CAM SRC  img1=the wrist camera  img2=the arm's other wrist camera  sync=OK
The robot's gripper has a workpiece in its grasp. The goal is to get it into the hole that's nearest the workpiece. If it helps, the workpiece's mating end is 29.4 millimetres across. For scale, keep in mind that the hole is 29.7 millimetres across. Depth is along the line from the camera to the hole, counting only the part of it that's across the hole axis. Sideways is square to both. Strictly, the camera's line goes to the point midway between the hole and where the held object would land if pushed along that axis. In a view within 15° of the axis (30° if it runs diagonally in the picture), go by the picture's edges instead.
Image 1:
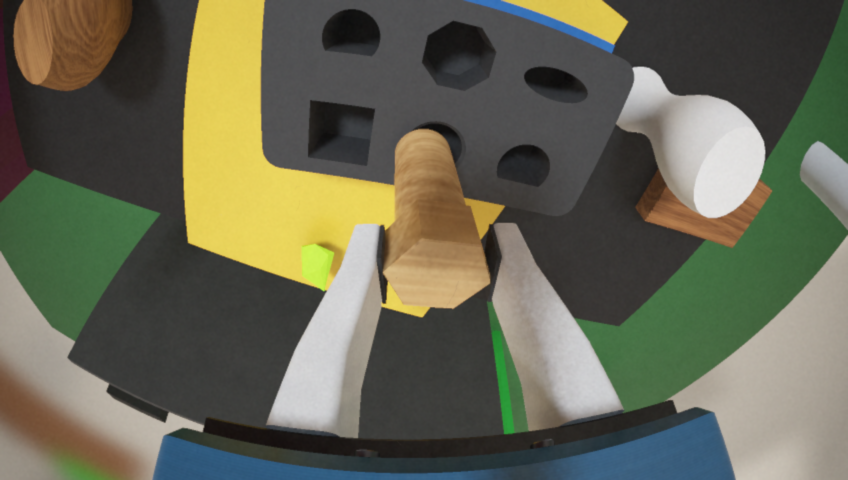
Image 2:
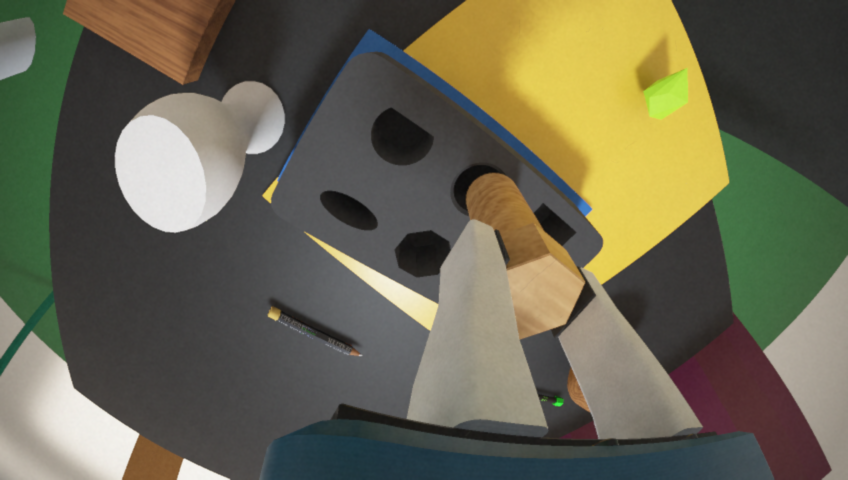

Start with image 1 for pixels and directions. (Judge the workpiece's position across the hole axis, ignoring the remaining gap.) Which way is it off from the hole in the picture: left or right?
Left
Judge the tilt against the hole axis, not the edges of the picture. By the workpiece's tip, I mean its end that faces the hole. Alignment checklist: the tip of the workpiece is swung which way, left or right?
left
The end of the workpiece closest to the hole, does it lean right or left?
It leans left.
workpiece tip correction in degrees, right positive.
4
